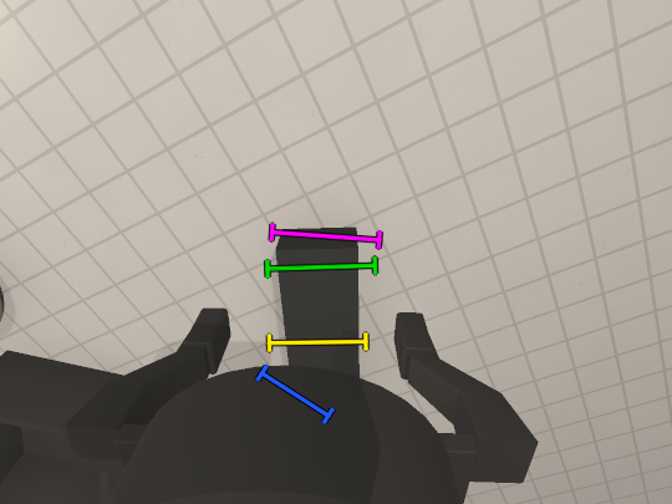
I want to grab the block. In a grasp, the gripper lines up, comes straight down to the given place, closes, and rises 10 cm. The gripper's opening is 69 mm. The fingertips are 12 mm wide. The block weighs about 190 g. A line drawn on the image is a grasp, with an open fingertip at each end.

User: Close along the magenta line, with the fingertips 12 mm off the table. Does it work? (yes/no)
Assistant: yes
